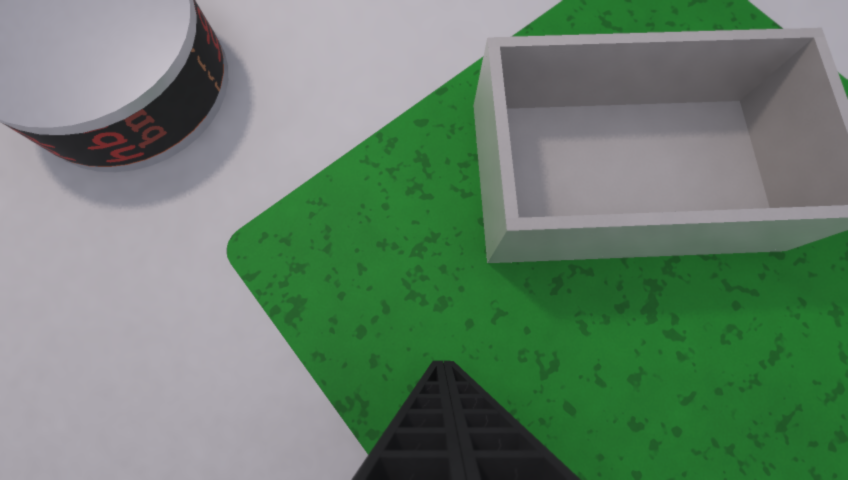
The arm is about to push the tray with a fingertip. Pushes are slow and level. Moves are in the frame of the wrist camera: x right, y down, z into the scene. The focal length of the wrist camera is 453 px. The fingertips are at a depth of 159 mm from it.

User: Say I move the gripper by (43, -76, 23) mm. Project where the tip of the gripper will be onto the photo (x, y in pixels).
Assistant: (546, 164)

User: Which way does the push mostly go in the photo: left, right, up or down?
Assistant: up

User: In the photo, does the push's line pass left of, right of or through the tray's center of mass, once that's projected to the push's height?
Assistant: Left of it

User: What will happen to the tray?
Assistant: It slides, and turns clockwise by about 25° (seen from above).
